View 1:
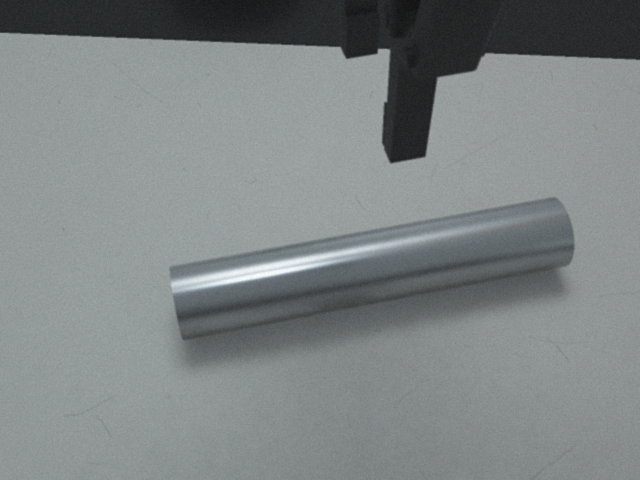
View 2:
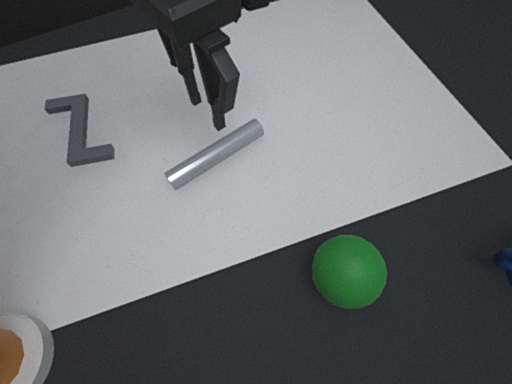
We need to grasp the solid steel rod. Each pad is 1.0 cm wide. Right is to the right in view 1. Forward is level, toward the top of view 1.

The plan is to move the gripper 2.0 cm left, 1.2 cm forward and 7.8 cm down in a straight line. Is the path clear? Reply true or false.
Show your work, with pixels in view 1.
Path of the gripper's tip: (379, 96) to (316, 239)
Height above the table: 8.9 cm to 1.1 cm
After 6.6 cm, a finger hits the solid steel rod at (352, 256).
Answer: false
